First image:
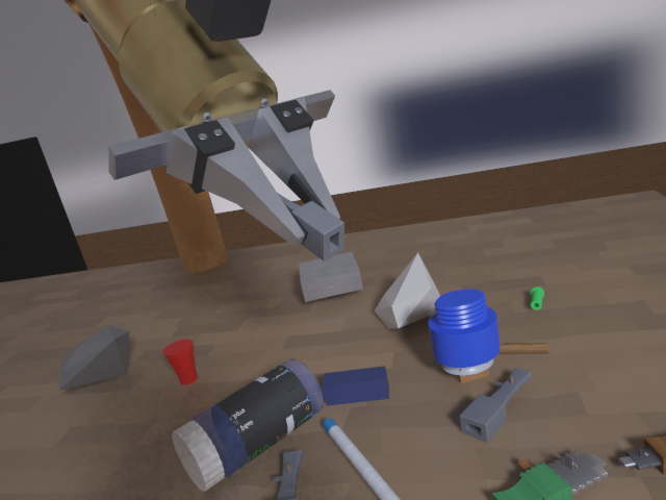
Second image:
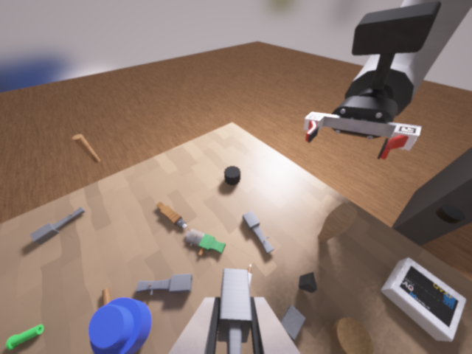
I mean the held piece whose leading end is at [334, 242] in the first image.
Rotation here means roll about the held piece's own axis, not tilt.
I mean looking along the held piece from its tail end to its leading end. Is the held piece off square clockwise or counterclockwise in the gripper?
Clockwise
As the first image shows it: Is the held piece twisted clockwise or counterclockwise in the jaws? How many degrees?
6° counterclockwise
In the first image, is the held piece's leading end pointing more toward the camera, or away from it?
Toward
